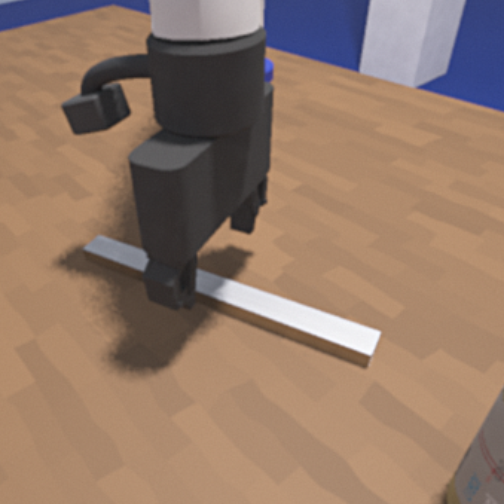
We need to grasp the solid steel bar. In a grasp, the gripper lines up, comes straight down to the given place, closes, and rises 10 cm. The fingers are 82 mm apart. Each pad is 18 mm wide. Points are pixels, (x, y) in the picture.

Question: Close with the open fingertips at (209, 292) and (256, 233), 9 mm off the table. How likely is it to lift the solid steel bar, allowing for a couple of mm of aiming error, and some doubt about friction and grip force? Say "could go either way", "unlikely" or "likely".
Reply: unlikely
